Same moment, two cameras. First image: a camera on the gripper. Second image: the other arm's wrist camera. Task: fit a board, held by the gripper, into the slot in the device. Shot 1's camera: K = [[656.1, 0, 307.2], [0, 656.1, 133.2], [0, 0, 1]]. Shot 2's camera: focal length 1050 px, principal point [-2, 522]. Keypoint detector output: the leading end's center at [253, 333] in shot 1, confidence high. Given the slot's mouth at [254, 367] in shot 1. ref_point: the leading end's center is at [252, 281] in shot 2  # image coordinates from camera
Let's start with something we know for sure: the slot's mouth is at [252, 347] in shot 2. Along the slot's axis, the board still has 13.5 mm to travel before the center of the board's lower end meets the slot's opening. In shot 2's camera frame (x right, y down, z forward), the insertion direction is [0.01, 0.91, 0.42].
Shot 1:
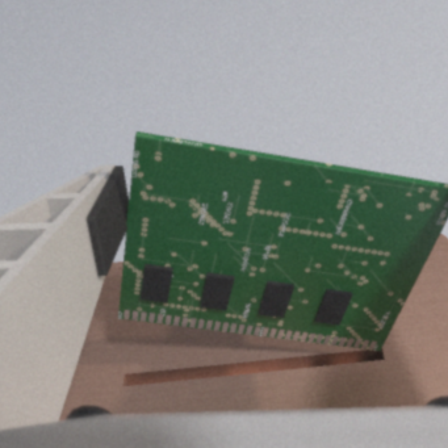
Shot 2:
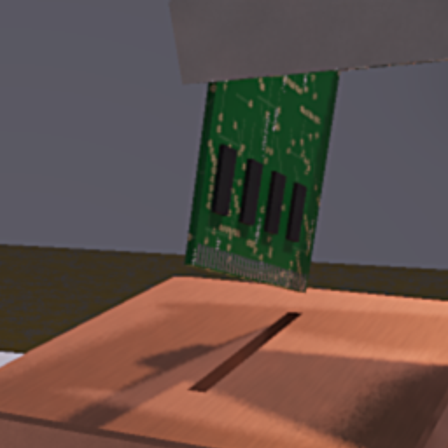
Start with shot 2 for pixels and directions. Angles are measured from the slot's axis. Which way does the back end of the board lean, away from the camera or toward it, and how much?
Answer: Away from the camera, 15 degrees.

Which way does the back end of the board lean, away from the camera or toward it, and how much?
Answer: Away from the camera, 15 degrees.

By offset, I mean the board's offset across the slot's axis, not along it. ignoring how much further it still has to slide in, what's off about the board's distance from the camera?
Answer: it's too far

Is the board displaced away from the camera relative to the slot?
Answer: Yes

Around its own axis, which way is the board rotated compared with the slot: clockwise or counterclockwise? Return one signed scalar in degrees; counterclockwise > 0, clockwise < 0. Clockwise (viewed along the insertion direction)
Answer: -5

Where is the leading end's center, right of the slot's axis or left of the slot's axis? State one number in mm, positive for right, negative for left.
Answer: -1.1

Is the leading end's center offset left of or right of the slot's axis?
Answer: left

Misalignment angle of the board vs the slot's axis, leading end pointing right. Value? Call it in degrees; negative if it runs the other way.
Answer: -3
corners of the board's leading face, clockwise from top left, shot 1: [124, 314], [375, 345], [375, 351], [123, 319]
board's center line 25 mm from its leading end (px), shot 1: [272, 268]
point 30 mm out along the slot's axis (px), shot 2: [265, 198]
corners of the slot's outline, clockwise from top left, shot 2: [186, 390], [288, 311], [303, 313], [205, 392]
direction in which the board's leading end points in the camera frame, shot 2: [-0.10, 0.98, 0.19]
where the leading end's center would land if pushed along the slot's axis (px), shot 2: [246, 345]
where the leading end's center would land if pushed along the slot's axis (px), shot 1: [257, 362]
